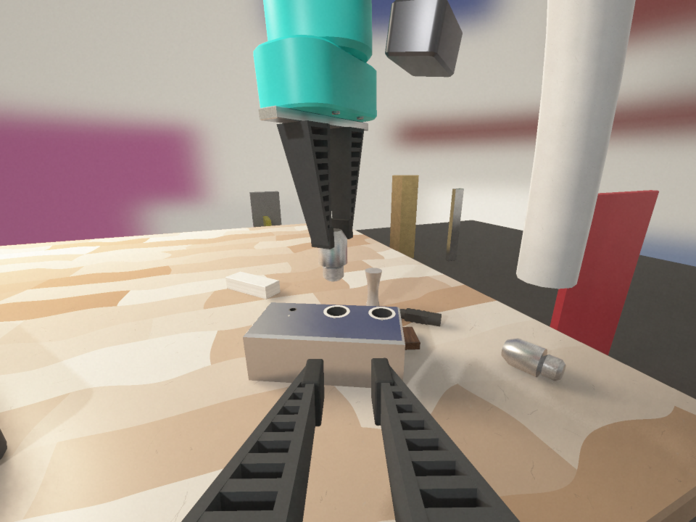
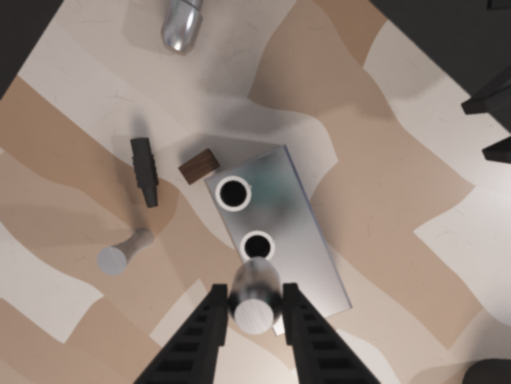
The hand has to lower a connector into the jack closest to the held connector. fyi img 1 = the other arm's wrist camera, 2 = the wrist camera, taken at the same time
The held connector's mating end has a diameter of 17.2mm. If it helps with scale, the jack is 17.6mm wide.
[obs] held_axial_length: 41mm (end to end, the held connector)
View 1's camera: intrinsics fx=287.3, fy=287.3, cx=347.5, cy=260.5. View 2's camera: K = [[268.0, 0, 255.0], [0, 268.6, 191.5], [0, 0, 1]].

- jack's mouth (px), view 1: (336, 311)
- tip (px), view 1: (333, 279)
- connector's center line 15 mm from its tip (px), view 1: (333, 261)
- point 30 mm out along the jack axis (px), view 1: (335, 278)
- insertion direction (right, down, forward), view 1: [0.01, 0.95, 0.30]
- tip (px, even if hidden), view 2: (258, 269)
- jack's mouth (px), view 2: (257, 247)
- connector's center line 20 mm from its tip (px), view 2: (256, 289)
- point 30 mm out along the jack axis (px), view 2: (255, 267)
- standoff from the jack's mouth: 30 mm
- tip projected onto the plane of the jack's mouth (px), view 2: (259, 249)
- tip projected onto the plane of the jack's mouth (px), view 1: (334, 311)
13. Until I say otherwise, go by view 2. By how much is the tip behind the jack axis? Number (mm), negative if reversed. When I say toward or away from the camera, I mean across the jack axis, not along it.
+1
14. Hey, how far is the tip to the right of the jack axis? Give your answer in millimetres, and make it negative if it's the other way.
+1
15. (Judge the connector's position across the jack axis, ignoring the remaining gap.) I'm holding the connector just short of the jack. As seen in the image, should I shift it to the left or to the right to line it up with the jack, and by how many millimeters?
To the left, 1 mm
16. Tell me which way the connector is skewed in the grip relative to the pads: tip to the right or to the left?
right
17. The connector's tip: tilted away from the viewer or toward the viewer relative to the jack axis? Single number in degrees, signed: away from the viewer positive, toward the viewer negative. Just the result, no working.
-1
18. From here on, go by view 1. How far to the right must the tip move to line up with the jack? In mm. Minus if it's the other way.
+2
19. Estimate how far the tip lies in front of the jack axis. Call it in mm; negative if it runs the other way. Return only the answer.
0
